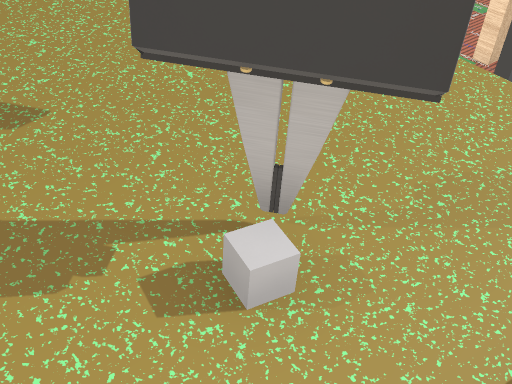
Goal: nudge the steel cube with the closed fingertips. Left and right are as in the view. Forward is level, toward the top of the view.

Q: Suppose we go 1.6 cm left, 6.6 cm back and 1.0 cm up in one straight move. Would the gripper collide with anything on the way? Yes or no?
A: Yes
